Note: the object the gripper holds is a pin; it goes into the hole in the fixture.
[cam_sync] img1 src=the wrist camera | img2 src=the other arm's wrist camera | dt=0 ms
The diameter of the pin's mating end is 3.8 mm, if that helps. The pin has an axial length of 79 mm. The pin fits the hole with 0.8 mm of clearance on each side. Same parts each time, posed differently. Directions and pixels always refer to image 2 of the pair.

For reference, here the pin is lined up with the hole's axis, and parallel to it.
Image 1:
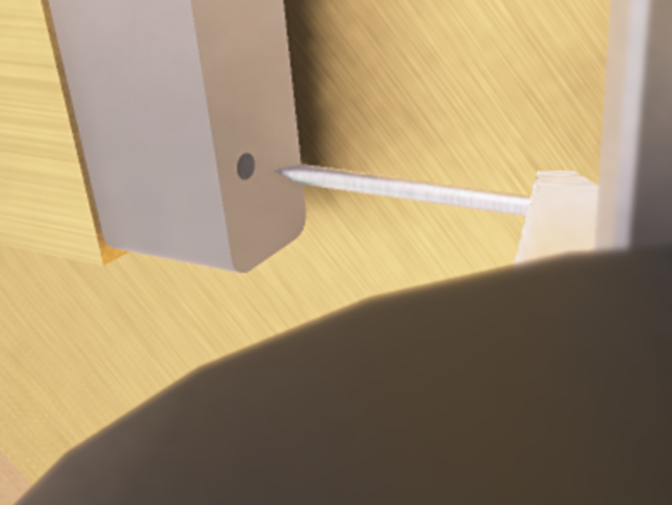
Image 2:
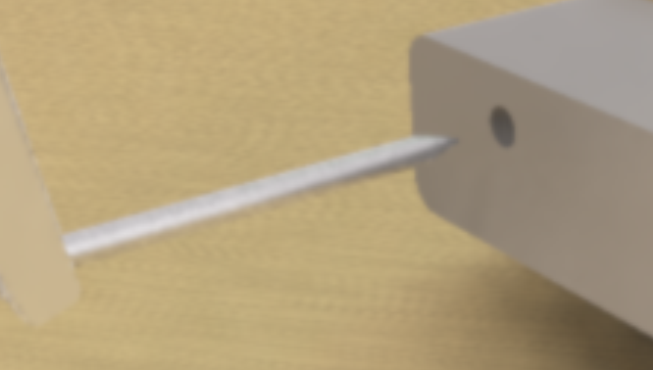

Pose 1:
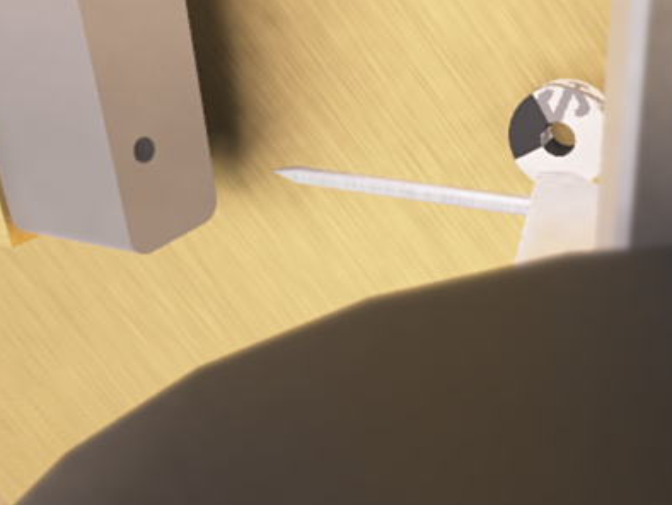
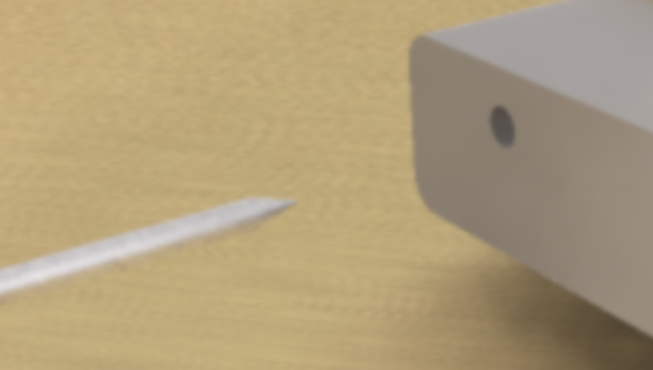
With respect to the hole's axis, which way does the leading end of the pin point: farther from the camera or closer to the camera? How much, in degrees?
0°
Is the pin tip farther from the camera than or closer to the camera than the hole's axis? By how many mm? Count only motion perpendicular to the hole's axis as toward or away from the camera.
Farther, 2.6 mm
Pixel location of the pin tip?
x=295, y=201
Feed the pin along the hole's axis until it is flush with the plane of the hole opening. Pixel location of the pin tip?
x=495, y=143

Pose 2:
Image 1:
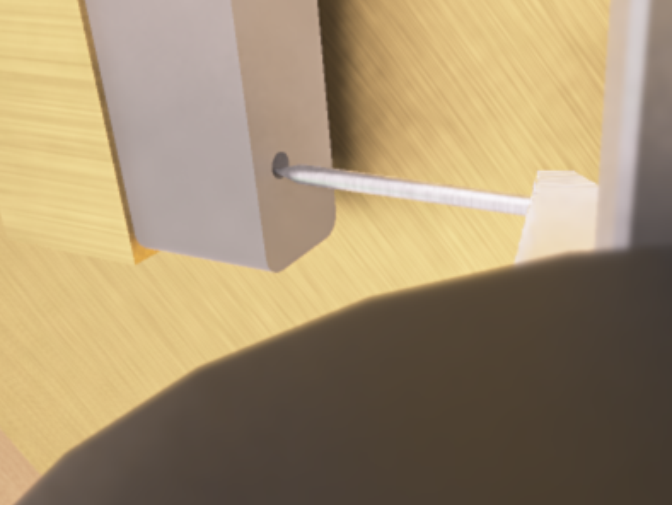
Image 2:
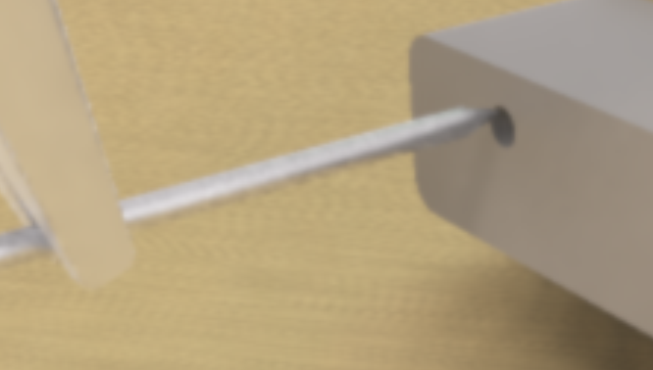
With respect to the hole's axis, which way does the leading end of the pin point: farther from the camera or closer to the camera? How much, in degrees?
0°
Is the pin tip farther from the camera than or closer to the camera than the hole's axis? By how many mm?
Closer, 0.4 mm
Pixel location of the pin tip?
x=499, y=112
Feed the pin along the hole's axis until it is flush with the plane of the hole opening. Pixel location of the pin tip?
x=500, y=111

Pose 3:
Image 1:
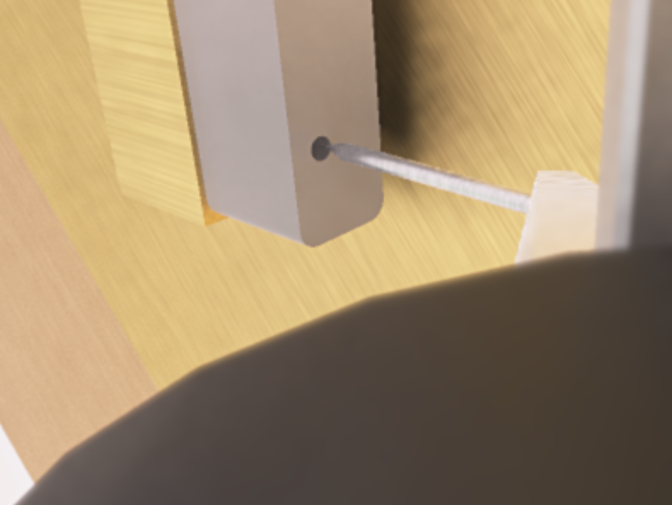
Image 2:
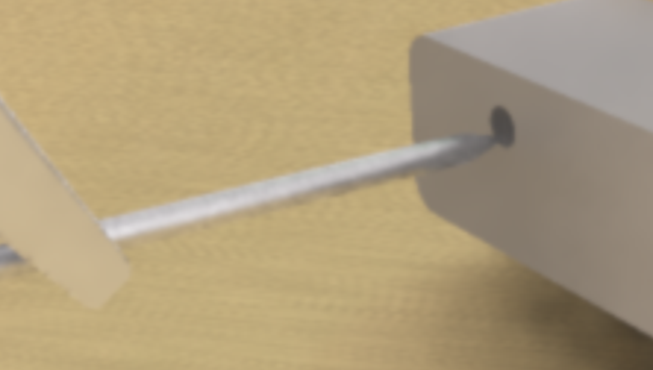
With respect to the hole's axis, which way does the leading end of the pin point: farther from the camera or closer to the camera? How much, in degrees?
Farther, 1°
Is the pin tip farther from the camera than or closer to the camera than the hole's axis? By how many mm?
Farther, 0.5 mm
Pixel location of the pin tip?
x=502, y=138
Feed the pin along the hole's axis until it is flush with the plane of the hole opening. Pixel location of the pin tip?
x=503, y=138

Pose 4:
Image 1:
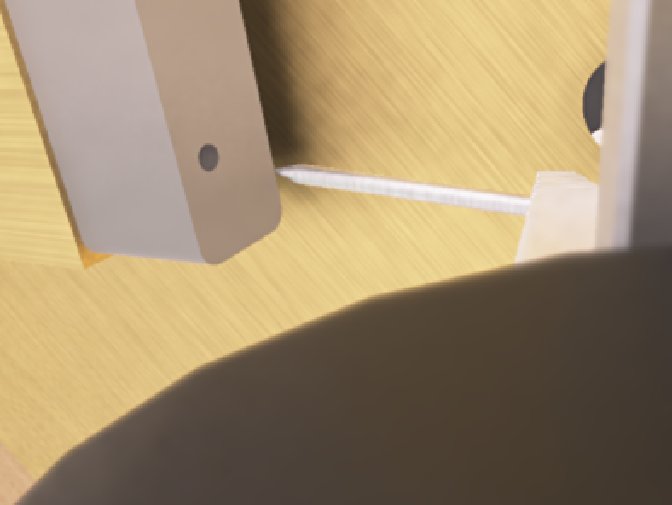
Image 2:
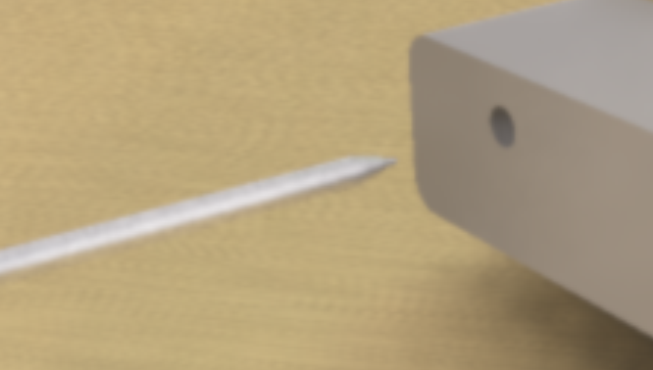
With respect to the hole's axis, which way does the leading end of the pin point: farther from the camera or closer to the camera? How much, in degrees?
Closer, 6°
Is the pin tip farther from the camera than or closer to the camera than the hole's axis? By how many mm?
Farther, 3.1 mm
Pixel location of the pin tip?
x=395, y=160
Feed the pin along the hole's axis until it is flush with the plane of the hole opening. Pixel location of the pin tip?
x=490, y=133
